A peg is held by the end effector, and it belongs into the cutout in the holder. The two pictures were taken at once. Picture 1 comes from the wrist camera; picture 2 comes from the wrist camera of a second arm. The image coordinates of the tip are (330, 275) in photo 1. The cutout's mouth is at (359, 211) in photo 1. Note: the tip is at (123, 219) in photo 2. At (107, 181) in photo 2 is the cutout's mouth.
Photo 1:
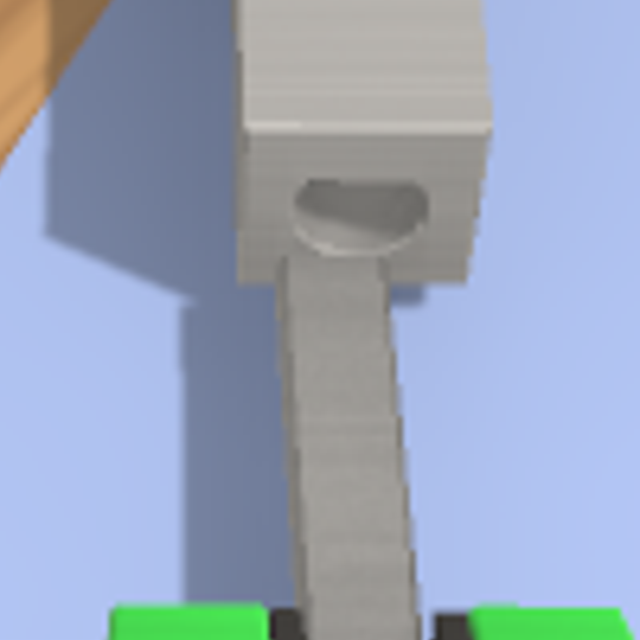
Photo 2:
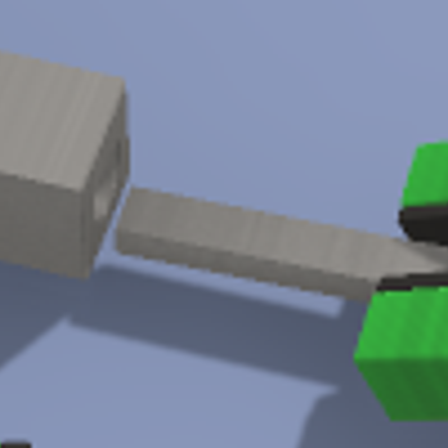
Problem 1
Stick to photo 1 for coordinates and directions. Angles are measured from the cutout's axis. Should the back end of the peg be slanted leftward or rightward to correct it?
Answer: It should be slanted leftward.
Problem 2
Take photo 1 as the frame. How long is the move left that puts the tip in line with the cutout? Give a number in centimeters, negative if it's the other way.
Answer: -0.22
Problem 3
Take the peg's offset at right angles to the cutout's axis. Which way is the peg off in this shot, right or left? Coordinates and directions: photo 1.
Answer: It's off to the left.
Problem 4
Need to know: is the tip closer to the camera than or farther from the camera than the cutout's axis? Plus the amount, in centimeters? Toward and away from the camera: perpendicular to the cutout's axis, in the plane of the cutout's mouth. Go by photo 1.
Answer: farther, 0.37 cm
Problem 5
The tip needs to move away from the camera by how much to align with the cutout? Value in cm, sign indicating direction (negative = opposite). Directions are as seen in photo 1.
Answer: -0.37
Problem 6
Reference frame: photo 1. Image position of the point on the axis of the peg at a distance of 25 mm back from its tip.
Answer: (354, 571)
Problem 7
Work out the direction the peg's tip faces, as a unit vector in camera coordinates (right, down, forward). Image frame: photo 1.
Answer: [-0.02, -0.82, 0.57]
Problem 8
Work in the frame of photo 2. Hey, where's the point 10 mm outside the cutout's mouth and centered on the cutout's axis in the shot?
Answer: (192, 200)
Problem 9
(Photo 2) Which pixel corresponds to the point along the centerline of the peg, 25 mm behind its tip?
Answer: (338, 261)
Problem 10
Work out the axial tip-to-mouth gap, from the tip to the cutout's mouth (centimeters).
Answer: 0.24 cm
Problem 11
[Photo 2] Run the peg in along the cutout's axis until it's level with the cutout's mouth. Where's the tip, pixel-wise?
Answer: (103, 214)
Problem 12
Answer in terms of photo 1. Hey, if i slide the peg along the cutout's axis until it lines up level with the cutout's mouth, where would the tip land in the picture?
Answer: (329, 248)
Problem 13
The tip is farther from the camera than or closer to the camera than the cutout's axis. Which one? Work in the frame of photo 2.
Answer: farther
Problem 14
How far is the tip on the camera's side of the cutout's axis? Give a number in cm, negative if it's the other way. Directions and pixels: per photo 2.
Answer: -0.20
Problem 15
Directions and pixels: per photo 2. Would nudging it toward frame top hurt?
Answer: No
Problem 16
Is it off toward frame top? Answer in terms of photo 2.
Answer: No
